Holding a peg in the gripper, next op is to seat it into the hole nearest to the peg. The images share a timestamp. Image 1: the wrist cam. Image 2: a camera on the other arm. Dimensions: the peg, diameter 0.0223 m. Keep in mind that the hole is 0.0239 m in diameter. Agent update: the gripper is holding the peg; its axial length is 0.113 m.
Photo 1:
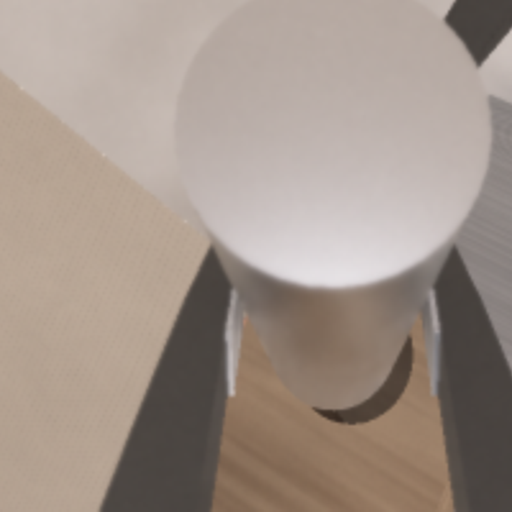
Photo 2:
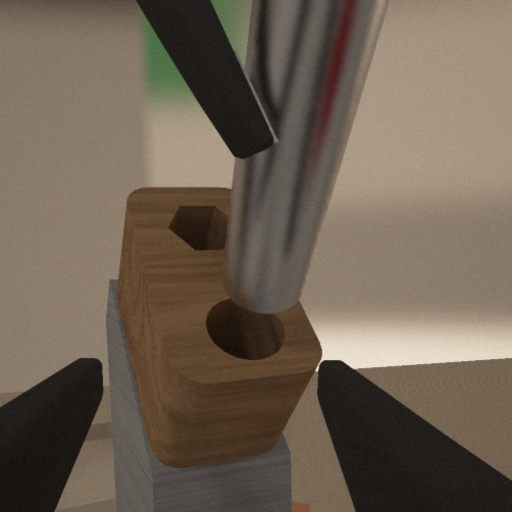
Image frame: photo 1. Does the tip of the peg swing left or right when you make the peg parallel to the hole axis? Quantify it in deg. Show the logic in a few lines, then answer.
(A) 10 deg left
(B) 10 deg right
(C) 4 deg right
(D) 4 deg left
Tip at (332, 336)
50 mm back along its center line: (332, 283)
If it were straight, that would be at (264, 279)
The difference has a component of 66.7 px right
At about 7.62 px/mm, that's 66.7 / 7.62 = 8.8 mm
Its rear end leans asin(8.8 / 50) = 10° that way, so its tip points left
So: B
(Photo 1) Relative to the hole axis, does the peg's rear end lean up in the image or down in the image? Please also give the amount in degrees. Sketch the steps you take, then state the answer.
Tip at (332, 336)
50 mm back along its center line: (332, 283)
If it were straight, that would be at (264, 279)
The difference has a component of 5.5 px down in the image
At about 8.27 px/mm, that's 5.5 / 8.27 = 0.7 mm
Its rear end leans asin(0.7 / 50) = 1° that way, so its tip points up in the image
So: down, 1 deg
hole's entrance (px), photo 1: (350, 352)
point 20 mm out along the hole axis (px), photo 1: (332, 337)
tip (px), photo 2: (263, 280)
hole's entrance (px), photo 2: (245, 327)
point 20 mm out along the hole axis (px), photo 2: (263, 279)
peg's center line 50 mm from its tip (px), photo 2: (295, 120)
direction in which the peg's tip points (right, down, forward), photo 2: [-0.08, 0.60, 0.80]
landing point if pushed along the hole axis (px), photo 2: (246, 327)
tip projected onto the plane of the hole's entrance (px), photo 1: (350, 352)
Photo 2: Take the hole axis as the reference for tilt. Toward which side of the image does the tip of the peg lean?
Right
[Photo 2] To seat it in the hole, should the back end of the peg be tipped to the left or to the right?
right
